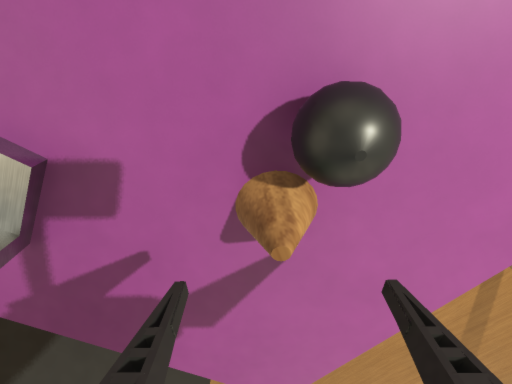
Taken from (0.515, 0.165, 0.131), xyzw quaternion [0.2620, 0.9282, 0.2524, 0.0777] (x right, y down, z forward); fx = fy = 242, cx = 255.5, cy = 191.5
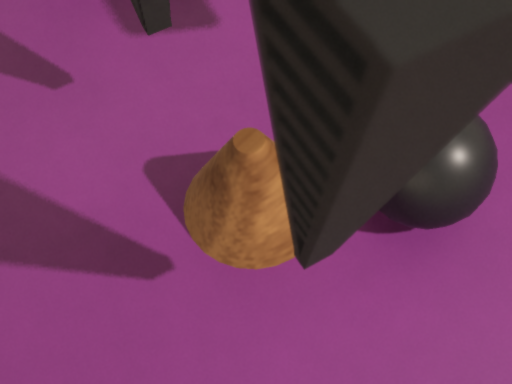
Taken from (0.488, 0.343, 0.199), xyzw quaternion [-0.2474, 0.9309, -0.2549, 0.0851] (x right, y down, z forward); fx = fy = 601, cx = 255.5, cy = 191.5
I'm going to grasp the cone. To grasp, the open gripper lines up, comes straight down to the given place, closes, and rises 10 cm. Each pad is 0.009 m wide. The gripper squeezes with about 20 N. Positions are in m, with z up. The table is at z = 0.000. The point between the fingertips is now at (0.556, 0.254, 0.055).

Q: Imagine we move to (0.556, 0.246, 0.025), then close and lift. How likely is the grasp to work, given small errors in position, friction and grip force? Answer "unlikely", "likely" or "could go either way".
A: could go either way

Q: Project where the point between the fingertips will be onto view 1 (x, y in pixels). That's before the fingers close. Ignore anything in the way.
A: (271, 233)

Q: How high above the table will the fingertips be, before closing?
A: 0.025 m

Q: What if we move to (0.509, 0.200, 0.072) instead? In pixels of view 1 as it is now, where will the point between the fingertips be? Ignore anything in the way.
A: (346, 165)

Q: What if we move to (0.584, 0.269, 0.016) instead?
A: (252, 264)

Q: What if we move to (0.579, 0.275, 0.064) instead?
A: (265, 340)

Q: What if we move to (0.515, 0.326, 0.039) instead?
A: (395, 308)

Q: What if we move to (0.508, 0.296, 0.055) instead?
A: (408, 301)

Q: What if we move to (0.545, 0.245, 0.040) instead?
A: (292, 243)
